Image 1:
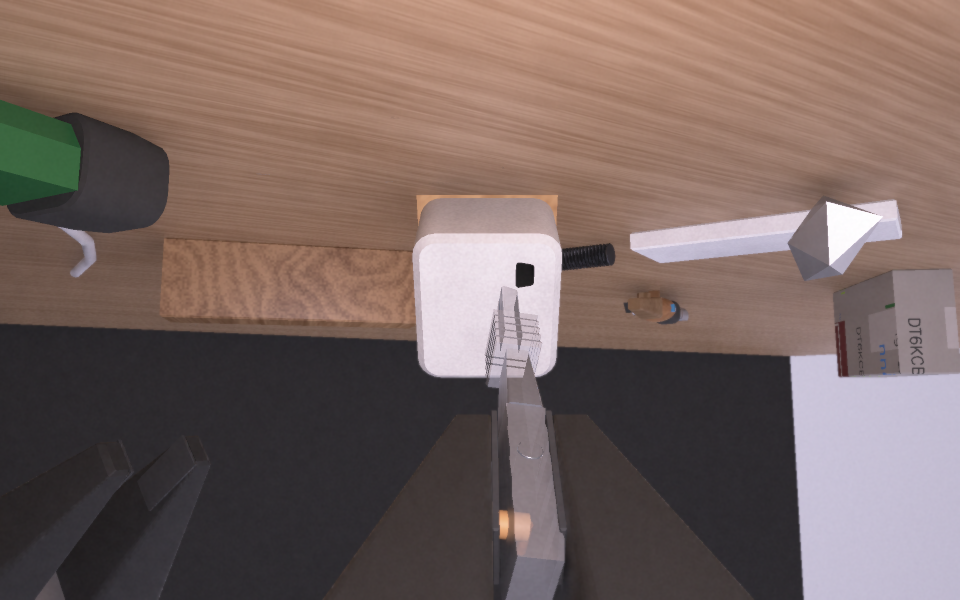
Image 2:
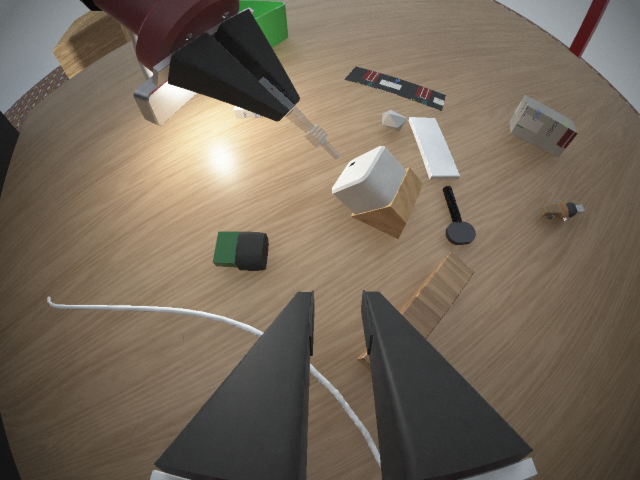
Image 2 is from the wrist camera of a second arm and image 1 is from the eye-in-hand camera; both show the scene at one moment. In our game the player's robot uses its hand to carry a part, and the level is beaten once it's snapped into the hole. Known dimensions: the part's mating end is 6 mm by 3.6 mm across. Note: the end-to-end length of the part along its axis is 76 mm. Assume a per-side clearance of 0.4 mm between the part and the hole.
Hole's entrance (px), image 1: [524, 275]
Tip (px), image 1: [507, 297]
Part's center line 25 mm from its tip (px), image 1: [513, 361]
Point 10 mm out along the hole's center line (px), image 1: [527, 295]
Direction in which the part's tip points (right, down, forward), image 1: [-0.02, -0.49, 0.87]
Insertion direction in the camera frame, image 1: [0.00, -0.49, 0.87]
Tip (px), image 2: [338, 157]
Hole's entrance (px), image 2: [352, 164]
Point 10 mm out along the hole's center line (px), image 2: [342, 154]
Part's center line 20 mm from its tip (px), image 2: [317, 137]
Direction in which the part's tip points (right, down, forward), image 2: [0.70, 0.61, 0.37]
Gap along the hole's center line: 11.6 mm
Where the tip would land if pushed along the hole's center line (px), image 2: [349, 168]
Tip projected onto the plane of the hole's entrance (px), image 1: [506, 274]
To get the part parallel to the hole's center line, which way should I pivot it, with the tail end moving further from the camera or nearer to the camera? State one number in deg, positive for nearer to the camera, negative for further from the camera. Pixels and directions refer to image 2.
1
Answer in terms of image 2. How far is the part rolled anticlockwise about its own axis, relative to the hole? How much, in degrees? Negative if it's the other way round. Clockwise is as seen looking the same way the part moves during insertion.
-9
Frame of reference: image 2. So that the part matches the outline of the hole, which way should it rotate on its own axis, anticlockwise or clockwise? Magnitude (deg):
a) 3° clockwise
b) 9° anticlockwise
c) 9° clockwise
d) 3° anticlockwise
b
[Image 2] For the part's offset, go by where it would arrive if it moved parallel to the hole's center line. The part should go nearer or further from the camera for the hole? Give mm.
Further, 2.6 mm.
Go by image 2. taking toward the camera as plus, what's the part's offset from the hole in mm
+2.6 mm
